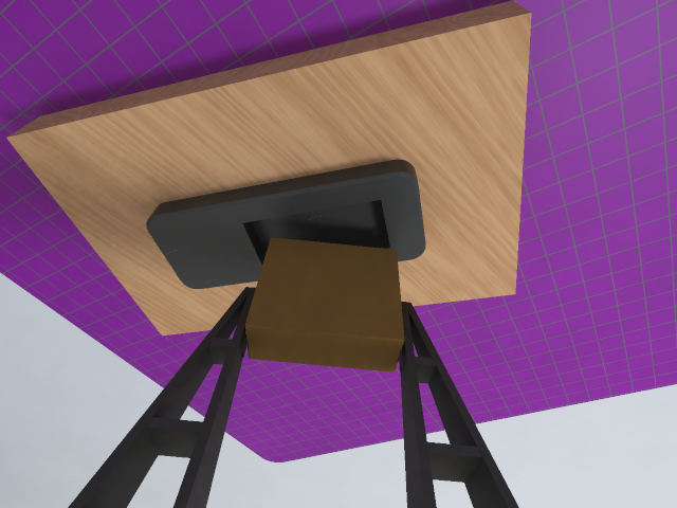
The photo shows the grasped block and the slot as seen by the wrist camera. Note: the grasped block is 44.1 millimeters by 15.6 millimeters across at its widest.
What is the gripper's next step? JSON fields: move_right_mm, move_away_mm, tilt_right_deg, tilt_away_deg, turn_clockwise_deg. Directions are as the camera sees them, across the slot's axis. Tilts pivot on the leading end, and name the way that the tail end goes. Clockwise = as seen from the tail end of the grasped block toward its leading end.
{"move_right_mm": -6.4, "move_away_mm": -7.3, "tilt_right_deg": 0, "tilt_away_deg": 0, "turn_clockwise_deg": -18}
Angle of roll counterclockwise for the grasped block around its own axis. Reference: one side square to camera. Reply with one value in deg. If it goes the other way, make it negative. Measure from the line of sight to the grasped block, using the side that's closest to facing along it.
0
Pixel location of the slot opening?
[317, 235]
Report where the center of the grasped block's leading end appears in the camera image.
[332, 259]
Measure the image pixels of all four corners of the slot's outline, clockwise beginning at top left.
[242, 223], [380, 199], [390, 247], [262, 266]
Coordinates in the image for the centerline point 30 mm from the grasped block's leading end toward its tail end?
[325, 323]
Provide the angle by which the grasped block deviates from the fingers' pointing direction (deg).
0 degrees
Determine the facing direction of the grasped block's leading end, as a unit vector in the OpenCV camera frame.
[0.05, -0.64, 0.76]
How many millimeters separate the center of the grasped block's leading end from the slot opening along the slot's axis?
4 mm
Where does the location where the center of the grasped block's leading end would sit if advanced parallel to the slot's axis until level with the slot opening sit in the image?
[332, 253]
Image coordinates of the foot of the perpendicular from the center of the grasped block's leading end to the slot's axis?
[316, 241]
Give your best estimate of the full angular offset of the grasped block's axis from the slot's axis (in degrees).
0 degrees
